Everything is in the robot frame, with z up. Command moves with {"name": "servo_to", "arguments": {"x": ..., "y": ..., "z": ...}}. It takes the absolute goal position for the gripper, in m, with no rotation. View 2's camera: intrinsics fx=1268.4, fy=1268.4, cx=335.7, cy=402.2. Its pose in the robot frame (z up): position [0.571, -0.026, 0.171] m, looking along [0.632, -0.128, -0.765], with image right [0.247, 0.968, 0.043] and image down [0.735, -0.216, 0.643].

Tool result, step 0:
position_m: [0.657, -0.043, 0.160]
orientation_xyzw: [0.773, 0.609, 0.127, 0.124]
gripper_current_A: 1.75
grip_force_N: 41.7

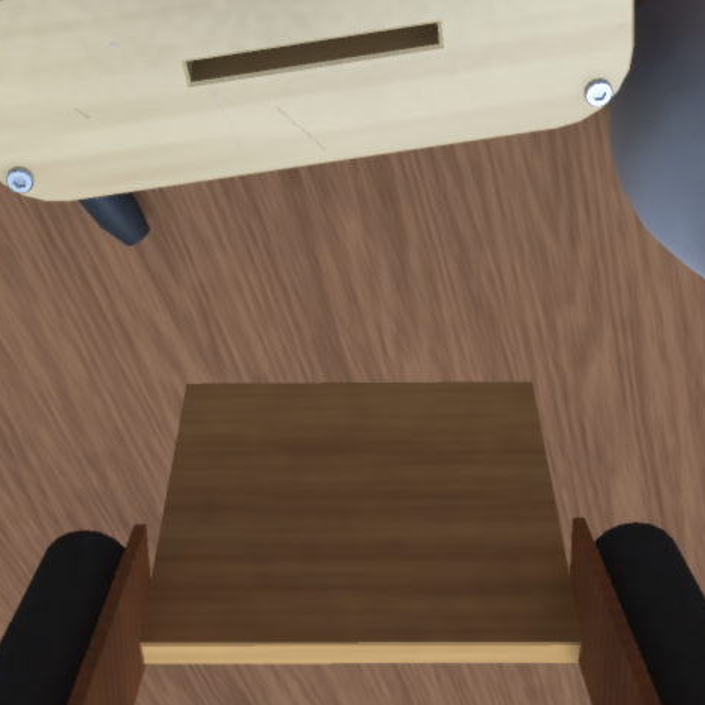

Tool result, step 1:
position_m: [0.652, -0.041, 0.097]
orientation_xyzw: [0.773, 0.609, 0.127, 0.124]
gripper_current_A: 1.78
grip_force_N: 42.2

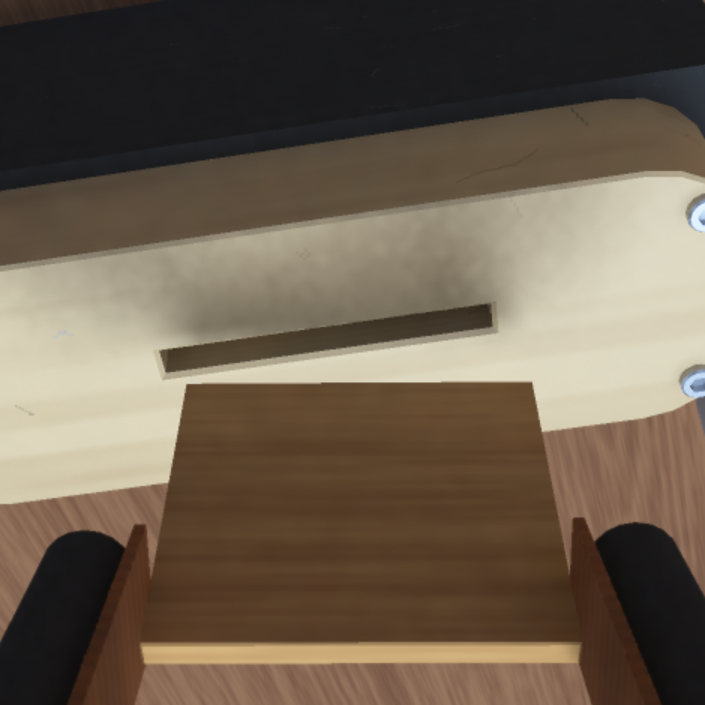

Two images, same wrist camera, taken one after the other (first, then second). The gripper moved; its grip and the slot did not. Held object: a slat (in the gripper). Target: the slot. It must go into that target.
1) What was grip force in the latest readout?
42.2 N
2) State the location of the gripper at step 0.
[0.657, -0.043, 0.160]
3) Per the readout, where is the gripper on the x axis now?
0.652
